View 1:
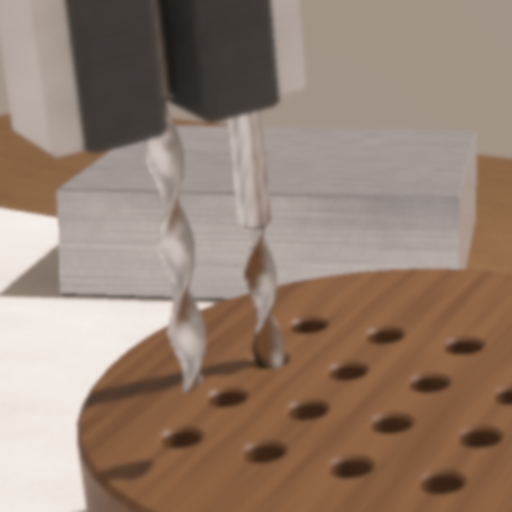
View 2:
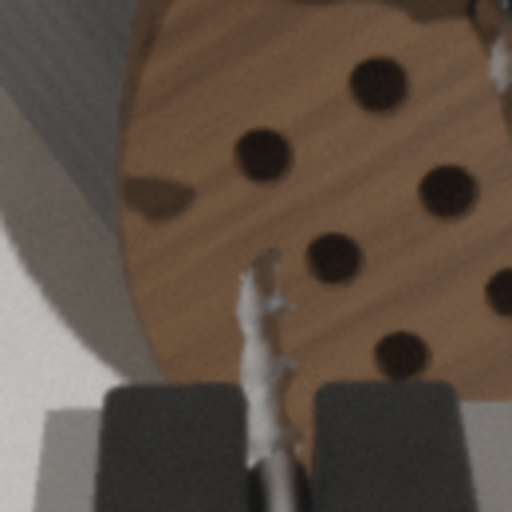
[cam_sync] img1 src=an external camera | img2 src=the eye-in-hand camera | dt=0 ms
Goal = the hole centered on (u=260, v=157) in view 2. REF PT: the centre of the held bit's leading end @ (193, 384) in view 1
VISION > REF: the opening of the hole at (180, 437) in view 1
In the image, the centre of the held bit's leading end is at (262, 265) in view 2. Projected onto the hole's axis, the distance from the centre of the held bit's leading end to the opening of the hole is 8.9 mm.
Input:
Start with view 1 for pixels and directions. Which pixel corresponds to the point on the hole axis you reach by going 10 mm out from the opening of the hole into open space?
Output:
(171, 359)
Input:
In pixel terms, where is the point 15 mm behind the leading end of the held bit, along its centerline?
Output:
(177, 259)
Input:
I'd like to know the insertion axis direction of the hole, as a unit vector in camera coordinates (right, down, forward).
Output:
[0.09, 0.93, 0.36]
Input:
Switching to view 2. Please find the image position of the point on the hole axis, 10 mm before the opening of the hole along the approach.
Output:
(263, 208)
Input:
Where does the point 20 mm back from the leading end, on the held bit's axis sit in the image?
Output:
(271, 382)
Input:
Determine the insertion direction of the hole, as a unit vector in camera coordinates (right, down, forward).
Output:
[-0.01, -0.51, 0.86]
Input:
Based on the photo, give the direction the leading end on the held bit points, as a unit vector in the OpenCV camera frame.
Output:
[-0.02, -0.49, 0.87]
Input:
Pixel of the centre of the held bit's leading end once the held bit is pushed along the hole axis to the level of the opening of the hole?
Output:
(260, 218)
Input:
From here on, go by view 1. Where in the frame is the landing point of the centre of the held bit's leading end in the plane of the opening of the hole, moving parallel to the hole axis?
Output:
(201, 454)
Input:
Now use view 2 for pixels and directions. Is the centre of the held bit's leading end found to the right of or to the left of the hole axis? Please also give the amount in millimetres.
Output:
0.3 mm left
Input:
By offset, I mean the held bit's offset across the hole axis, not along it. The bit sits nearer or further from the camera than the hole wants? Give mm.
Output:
Further, 5.3 mm.
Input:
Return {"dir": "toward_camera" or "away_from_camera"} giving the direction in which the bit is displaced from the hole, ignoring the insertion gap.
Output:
{"dir": "away_from_camera"}
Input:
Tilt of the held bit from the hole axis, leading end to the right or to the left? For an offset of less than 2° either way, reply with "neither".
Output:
neither
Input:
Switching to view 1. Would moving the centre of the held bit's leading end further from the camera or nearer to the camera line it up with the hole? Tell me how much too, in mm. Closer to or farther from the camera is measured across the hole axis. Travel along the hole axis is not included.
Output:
4.8 mm further
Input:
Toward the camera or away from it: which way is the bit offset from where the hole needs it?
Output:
Toward
